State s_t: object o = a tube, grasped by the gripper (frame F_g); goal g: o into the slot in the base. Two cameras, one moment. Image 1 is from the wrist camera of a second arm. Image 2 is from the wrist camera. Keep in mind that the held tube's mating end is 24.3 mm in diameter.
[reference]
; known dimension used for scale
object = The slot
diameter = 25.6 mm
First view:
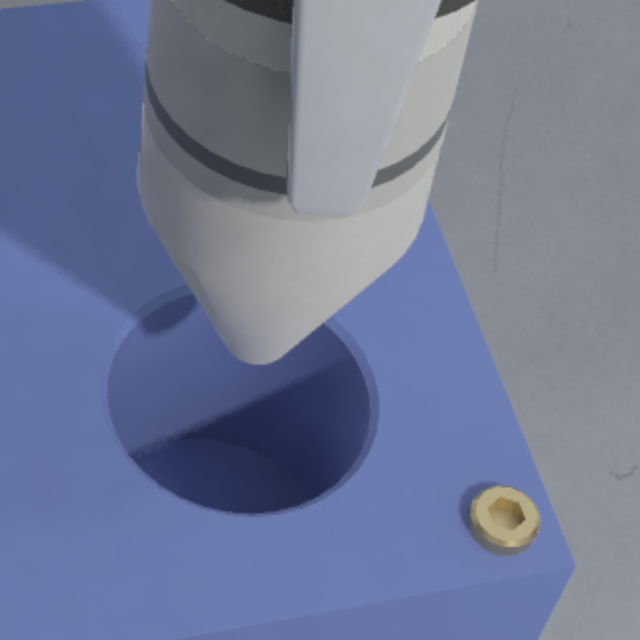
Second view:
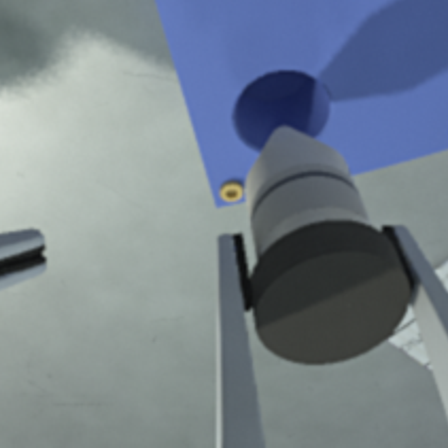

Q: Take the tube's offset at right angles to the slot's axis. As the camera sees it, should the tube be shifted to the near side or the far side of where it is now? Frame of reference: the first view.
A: the far side
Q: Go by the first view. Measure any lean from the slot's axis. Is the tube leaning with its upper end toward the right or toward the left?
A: Its upper end is leaning toward the left.
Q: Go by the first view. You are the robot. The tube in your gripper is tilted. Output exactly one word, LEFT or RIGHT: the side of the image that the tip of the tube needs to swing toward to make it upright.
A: LEFT
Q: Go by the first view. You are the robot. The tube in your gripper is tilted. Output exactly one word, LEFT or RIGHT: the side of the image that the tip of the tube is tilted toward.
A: RIGHT
